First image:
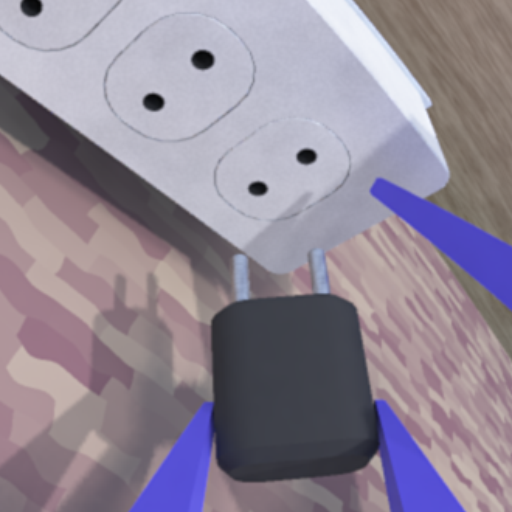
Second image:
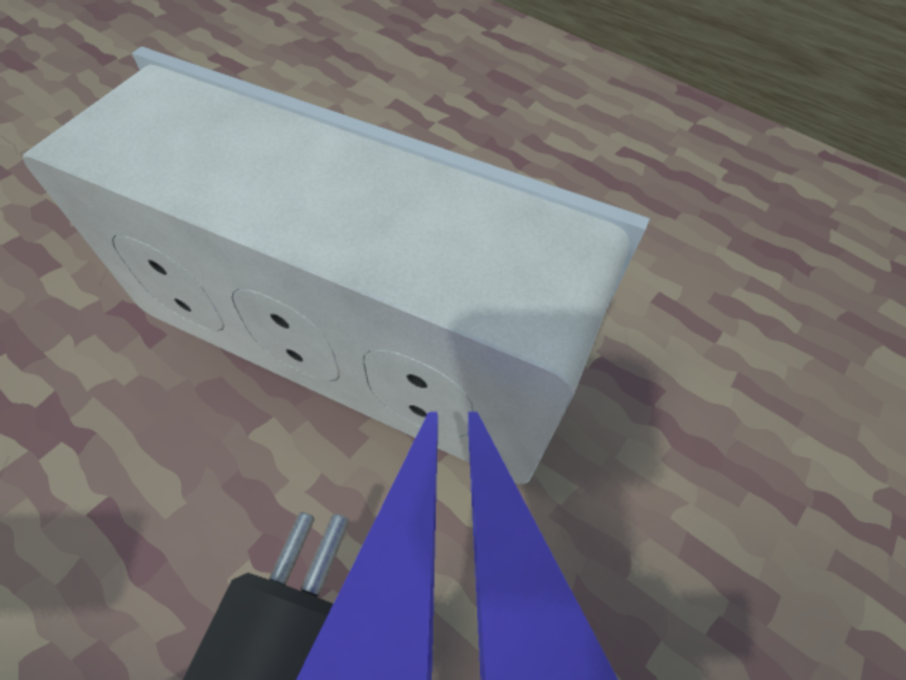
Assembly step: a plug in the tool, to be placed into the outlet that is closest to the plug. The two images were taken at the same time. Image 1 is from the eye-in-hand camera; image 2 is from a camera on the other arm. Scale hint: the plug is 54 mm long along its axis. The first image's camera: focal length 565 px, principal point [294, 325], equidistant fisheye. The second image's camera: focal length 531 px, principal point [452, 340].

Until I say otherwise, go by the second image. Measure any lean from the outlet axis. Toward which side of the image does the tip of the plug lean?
Left

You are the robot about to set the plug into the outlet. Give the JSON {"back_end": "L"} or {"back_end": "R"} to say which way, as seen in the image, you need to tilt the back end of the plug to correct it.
{"back_end": "L"}

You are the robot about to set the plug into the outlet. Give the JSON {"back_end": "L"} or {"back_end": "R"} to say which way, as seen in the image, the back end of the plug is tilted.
{"back_end": "R"}

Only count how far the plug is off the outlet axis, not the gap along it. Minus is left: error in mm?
-6 mm
